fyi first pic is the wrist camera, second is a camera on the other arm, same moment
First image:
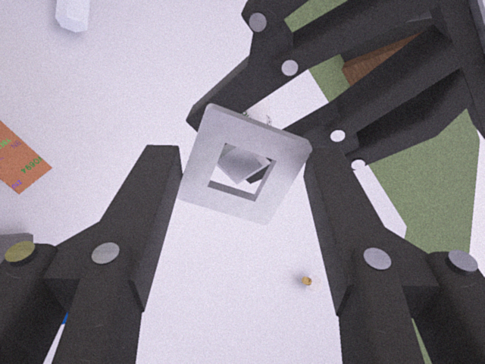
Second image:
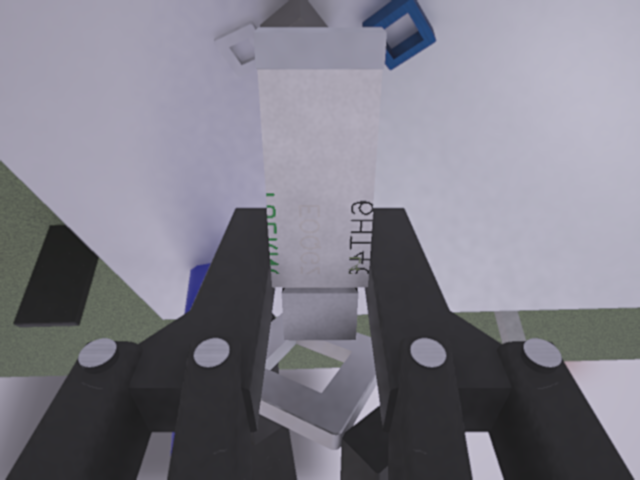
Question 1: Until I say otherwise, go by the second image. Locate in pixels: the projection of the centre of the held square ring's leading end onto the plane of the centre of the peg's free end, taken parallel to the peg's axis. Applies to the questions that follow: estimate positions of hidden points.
(307, 332)

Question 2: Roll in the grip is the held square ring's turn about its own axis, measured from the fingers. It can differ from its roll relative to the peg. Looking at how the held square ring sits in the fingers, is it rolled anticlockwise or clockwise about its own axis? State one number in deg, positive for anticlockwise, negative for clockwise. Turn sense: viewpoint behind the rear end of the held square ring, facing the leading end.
-21

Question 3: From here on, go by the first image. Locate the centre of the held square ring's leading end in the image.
(240, 167)

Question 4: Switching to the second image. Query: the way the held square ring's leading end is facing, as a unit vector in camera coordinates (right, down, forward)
[0.05, -0.92, -0.39]

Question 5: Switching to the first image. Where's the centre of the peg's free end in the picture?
(239, 163)

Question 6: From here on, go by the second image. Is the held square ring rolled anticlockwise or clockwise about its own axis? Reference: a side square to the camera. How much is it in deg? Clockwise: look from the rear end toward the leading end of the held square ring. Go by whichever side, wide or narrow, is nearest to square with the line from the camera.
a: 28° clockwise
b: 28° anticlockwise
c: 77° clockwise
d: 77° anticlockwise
b

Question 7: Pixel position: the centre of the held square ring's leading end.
(307, 358)

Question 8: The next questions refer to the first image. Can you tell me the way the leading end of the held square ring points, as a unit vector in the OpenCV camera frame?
[-0.02, -0.55, 0.83]

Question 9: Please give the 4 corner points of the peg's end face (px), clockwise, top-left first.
(215, 161), (241, 143), (263, 165), (237, 182)

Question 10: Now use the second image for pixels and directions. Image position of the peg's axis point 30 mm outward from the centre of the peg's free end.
(319, 411)

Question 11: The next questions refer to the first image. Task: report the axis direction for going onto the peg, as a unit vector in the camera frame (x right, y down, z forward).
[0.01, -0.63, 0.78]

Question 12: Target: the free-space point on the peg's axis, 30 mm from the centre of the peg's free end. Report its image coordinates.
(237, 231)

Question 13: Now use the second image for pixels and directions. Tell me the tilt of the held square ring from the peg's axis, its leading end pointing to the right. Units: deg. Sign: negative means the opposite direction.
+3

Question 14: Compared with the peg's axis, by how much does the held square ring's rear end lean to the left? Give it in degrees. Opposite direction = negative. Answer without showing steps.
+3

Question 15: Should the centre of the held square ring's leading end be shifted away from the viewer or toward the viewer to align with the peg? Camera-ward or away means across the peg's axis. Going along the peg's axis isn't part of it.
away

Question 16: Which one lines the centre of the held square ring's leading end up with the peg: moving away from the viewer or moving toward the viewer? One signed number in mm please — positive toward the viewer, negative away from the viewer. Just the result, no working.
-3.1

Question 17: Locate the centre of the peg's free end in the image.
(319, 323)

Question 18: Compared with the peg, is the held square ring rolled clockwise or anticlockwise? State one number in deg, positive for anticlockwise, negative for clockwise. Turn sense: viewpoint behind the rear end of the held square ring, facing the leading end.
+29

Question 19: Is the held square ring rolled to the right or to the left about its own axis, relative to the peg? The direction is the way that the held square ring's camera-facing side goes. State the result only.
left

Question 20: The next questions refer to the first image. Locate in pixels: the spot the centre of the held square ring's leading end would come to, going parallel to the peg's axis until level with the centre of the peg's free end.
(241, 153)

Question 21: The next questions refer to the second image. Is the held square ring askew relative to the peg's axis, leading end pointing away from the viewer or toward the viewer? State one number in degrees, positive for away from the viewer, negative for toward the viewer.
+5

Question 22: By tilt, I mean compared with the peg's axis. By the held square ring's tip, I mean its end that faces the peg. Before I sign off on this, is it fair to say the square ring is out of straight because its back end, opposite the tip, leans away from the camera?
No

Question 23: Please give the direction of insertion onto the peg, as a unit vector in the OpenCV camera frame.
[0.00, -0.89, -0.46]
